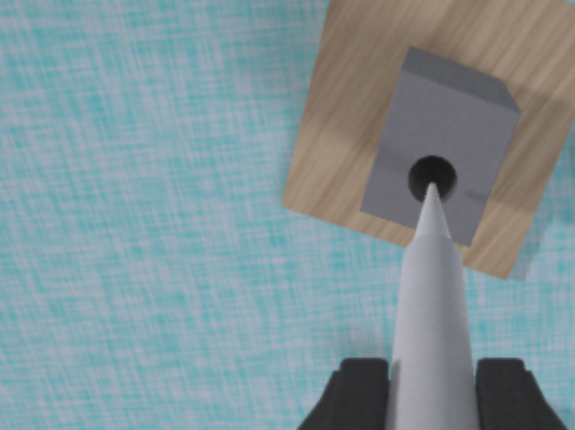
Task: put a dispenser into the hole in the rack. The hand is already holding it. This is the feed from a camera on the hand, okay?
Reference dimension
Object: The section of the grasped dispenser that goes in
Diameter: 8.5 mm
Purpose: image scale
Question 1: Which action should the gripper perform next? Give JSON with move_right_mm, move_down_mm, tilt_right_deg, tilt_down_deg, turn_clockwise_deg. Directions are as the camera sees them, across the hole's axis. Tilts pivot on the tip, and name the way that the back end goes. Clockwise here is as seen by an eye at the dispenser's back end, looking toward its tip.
{"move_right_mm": 0.0, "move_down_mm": 0.0, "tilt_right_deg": 0, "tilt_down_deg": 0, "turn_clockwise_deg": 0}
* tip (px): (432, 186)
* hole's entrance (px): (432, 180)
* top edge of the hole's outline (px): (432, 155)
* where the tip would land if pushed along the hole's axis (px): (432, 180)
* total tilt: 0°
